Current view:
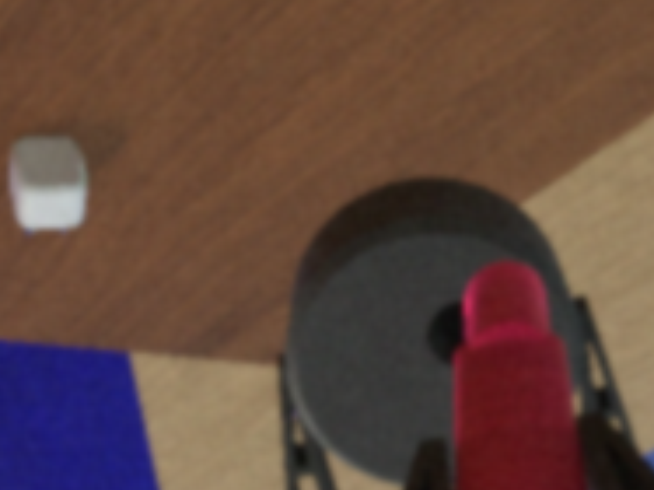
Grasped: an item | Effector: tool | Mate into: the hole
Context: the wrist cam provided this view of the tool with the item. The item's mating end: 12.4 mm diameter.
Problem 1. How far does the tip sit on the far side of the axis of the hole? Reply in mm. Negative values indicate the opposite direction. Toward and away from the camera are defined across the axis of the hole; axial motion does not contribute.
-12.3
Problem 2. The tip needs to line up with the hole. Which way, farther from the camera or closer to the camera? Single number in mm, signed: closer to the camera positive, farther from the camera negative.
-12.3
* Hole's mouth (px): (463, 334)
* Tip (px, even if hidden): (505, 297)
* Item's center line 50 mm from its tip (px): (518, 466)
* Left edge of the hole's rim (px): (428, 342)
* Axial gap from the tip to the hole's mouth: 16.0 mm
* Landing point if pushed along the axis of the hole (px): (495, 258)
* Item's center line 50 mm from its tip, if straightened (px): (547, 464)
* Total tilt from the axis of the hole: 4°
